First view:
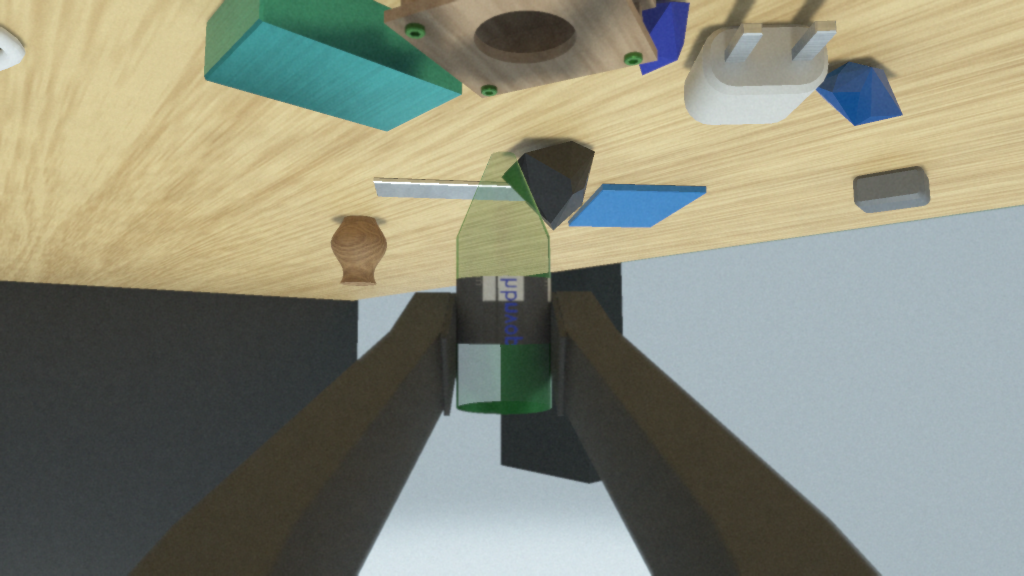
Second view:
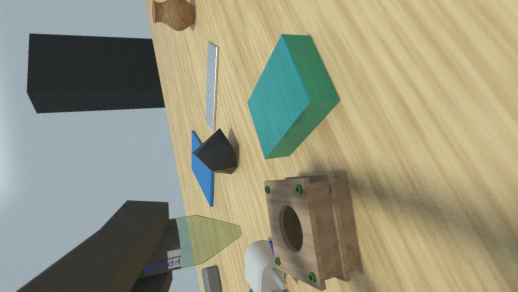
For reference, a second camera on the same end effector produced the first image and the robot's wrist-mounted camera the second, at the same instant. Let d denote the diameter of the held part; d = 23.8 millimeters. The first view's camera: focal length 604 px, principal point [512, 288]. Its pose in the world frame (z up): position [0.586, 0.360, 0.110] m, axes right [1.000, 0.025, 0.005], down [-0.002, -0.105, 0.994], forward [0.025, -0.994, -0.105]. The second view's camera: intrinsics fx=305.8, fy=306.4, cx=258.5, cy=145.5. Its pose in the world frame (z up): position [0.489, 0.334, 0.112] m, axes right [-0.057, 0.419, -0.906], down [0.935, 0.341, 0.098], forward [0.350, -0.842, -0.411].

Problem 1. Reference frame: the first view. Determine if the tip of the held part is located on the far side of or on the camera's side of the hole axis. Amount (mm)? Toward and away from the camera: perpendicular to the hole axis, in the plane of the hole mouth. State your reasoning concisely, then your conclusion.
The first view: tip at [502, 154], hole at [525, 39]
The second view: tip at [239, 230], hole at [290, 228]
Let g be the gap along the axis, d the offset away from the first view's camera, and s the offset to the right in the first view
s ≈ -5.9 mm
In the first view it looks 27.3 mm out along the axis: 0.88 g + 0.48 d + 0.01 s = 27.3
In the second view it looks -4.8 mm across the axis (down is positive): -0.62 d + 0.78 s = -4.8
Solving: g = 30.9 mm, d = 0.3 mm
Final answer: 0.3 mm to the far side

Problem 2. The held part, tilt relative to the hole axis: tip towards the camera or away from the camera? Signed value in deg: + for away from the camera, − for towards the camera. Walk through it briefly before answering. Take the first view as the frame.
If it were straight, the held part would be seen about 72° from end-on
It's seen about 74° from end-on
Its tail end leans 74 - 72 = 2° away from the camera, so its tip points towards the camera
Final answer: -2
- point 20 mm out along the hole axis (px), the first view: [525, 113]
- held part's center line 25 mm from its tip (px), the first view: [503, 251]
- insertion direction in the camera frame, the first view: [0.00, -0.99, 0.11]
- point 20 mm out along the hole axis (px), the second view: [258, 236]
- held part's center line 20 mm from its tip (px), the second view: [202, 238]
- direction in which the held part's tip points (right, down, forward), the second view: [0.93, -0.08, 0.37]
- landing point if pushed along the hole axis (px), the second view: [290, 219]
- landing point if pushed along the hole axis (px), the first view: [502, 39]
